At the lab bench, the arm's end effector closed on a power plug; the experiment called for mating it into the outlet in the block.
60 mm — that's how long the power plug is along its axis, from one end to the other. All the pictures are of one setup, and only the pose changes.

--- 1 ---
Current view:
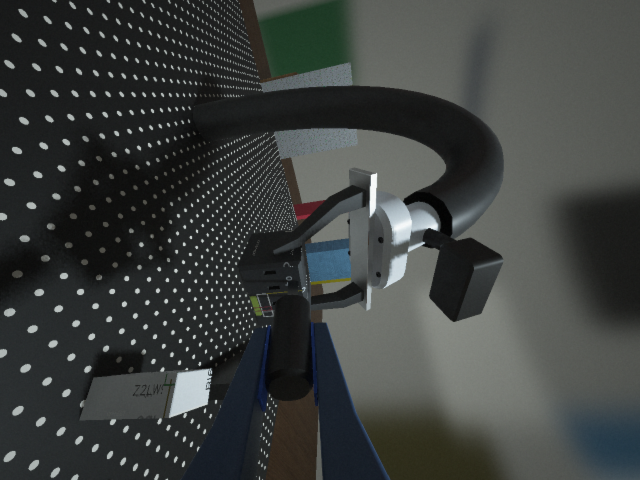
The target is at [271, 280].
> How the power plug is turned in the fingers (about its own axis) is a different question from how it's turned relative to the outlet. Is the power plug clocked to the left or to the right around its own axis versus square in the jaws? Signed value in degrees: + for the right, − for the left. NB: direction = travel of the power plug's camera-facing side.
+5
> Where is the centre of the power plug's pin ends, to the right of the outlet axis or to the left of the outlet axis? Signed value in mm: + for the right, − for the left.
+14
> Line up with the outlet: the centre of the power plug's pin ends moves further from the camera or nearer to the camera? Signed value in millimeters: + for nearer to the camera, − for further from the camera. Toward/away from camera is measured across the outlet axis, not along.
+5
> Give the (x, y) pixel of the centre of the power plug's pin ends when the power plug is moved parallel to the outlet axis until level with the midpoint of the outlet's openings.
[293, 288]
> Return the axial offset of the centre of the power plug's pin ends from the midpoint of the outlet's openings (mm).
0

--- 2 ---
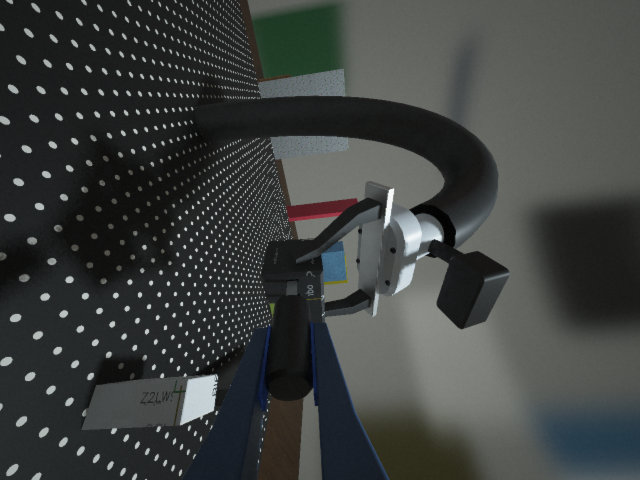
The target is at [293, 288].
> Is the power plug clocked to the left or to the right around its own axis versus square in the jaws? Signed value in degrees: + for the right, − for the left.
0
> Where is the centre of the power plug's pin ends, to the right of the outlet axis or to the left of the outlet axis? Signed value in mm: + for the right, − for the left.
0
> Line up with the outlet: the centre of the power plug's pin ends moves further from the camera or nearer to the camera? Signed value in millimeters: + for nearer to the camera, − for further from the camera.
0
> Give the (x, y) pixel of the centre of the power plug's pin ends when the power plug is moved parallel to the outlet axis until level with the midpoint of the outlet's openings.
[293, 288]
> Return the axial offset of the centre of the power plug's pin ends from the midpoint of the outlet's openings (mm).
0

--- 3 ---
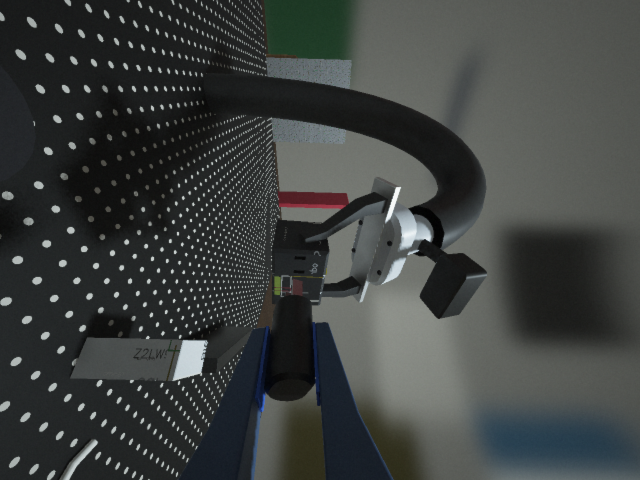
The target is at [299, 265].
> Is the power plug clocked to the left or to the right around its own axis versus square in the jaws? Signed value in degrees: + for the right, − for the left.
+27
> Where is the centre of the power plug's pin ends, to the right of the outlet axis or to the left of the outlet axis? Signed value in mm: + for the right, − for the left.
-4
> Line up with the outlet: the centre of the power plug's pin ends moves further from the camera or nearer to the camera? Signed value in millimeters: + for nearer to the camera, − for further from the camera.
+3
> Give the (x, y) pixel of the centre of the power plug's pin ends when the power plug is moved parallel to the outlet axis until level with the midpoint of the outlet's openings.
[294, 268]
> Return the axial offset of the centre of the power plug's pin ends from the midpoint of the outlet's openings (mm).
18

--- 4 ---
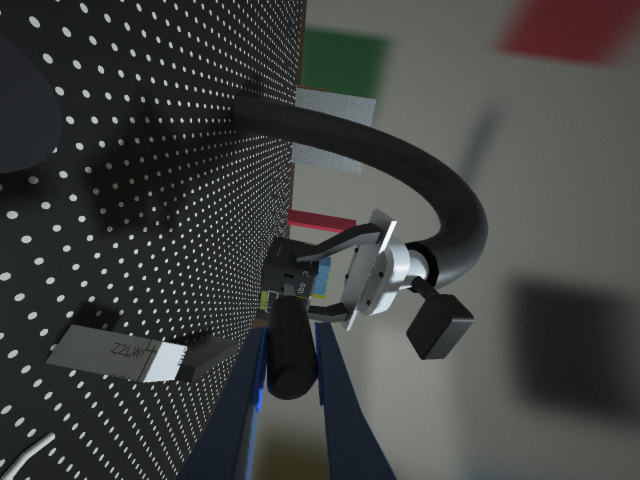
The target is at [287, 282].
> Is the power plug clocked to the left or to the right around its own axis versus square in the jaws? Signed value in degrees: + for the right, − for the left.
+30
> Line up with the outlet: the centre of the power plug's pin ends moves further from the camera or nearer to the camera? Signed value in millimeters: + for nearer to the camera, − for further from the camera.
-4
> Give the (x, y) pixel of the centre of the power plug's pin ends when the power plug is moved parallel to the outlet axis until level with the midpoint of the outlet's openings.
[288, 278]
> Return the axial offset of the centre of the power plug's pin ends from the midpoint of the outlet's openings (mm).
14

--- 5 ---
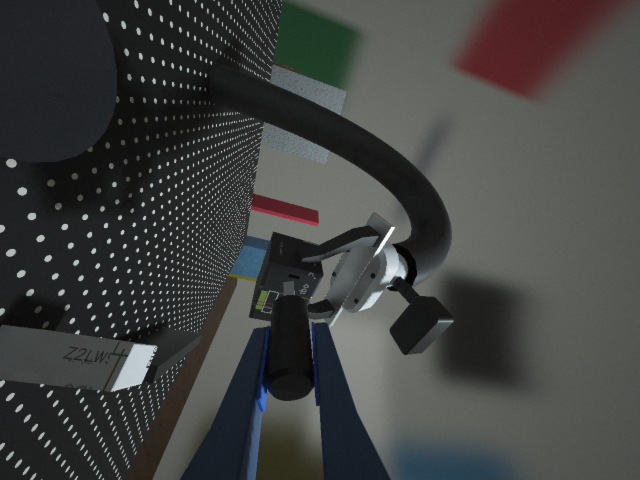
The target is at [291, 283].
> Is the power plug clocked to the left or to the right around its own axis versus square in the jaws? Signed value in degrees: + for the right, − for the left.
0
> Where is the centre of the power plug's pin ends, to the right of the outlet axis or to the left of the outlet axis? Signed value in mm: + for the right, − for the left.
-1
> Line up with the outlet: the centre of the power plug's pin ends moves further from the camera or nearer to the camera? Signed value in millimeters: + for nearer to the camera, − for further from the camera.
-3
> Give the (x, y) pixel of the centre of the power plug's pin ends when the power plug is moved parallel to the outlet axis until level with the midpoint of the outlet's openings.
[290, 279]
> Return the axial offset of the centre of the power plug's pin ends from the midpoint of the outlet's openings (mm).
9

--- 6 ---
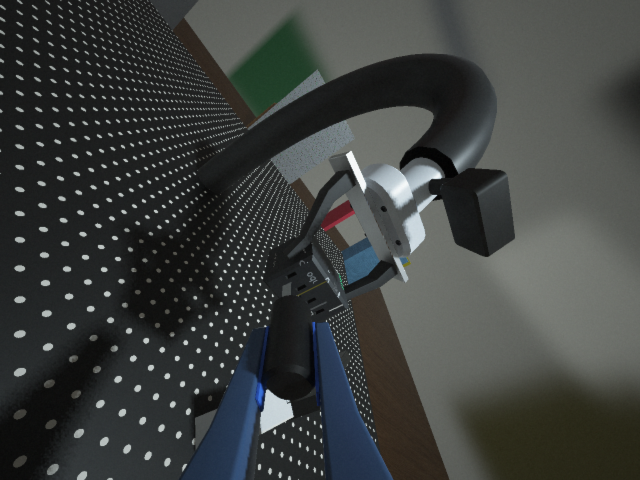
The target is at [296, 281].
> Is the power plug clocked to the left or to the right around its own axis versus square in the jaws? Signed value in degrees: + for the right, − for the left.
-25
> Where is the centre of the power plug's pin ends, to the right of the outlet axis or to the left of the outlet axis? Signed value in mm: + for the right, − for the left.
-2
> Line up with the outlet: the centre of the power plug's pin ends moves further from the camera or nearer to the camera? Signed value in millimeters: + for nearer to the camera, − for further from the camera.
+1
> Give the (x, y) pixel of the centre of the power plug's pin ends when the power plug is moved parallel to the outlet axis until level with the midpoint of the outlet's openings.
[292, 283]
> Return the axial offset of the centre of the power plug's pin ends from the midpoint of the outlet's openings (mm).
8

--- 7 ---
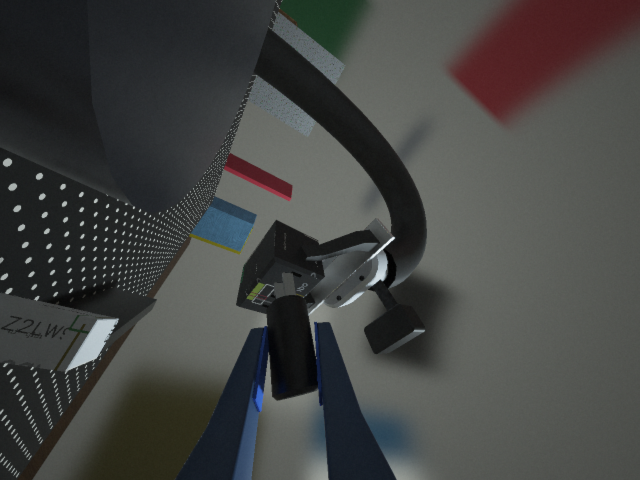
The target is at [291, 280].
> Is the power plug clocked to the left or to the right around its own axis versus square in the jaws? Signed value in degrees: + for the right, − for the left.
+32
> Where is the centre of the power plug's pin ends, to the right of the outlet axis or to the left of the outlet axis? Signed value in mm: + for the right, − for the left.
-5
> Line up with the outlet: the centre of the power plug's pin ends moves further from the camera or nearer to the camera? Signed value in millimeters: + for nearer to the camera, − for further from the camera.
-11
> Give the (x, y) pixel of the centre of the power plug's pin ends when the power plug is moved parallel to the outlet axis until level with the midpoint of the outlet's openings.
[282, 269]
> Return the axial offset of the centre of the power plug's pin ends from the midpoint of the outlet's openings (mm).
7

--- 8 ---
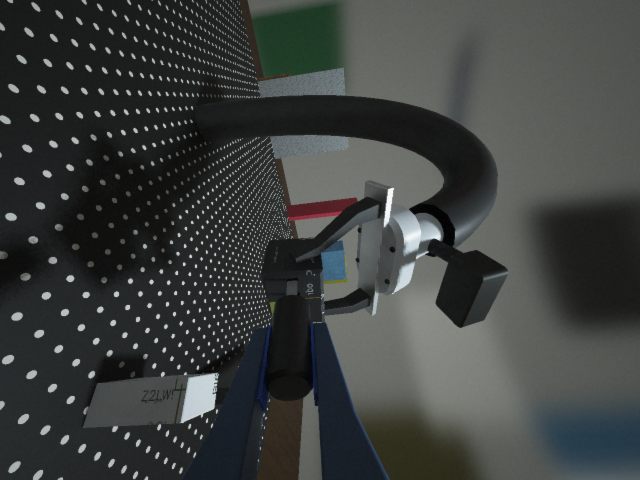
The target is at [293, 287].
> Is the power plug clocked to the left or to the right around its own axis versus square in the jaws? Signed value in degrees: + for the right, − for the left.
0
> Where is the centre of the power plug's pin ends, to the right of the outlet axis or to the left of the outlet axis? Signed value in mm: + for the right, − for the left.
0
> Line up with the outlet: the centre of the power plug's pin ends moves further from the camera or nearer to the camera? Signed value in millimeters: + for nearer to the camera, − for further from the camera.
0
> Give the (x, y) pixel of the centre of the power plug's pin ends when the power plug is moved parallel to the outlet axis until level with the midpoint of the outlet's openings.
[293, 287]
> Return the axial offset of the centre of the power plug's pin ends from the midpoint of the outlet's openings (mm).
1
